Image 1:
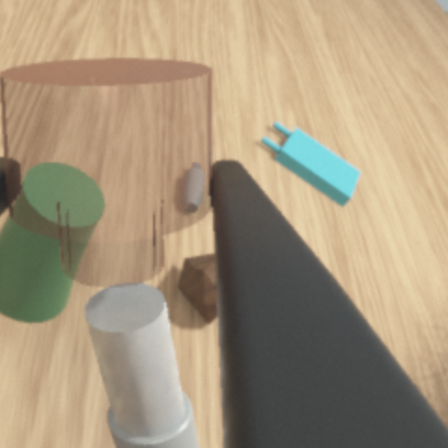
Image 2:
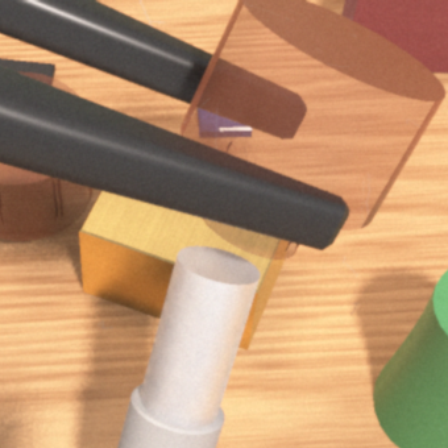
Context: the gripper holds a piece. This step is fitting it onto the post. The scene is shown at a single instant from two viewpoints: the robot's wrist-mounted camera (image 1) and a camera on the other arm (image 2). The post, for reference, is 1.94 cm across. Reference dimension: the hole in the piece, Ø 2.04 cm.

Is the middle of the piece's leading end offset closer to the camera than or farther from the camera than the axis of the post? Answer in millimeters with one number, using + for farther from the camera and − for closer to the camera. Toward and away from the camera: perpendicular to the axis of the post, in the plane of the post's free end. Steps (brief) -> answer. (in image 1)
Image 1: leading end at [113, 264], post at [124, 306]
Image 2: leading end at [246, 228], post at [218, 264]
Let g be the gap along the axis, d the offset away from image 1's camera, and s the offset to the right in image 1
s ≈ -0.7 mm
In image 1 it looks 10.2 mm out along the axis: 0.8 g + 0.6 d = 10.2
In image 2 it looks 3.8 mm across the axis (right is positive): 0.89 d + 0.45 s = 3.8
Solving: g = 9.3 mm, d = 4.6 mm
Answer: 4.6

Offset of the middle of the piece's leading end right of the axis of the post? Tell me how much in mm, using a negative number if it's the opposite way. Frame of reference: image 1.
-0.7

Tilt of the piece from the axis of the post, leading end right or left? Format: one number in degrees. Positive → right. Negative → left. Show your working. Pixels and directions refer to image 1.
Leading end at [113, 264]
30 mm back along its center line: [107, 141]
If it were straight, that would be at [90, 149]
The difference has a component of 18.7 px right
At about 4.57 px/mm, that's 18.7 / 4.57 = 4.1 mm
Its rear end leans asin(4.1 / 30) = 8° that way, so its leading end points left
Answer: -8

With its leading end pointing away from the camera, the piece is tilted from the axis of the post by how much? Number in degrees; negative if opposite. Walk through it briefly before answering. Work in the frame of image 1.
If it were straight, the piece would be seen about 57° from end-on
It's seen about 65° from end-on
Its rear end leans 65 - 57 = 8° farther from the camera, so its leading end points closer to the camera
Answer: -8
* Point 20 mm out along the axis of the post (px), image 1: [110, 235]
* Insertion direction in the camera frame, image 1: [0.10, 0.95, 0.29]
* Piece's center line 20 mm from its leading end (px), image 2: [286, 152]
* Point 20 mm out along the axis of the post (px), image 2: [242, 183]
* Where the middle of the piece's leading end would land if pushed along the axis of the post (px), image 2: [236, 265]
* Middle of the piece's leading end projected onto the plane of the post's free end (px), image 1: [119, 295]

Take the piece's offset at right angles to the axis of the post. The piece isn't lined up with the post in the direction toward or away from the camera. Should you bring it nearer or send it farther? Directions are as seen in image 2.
Nearer

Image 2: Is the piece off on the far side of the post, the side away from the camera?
Yes

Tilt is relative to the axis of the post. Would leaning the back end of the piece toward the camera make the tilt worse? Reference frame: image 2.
Yes
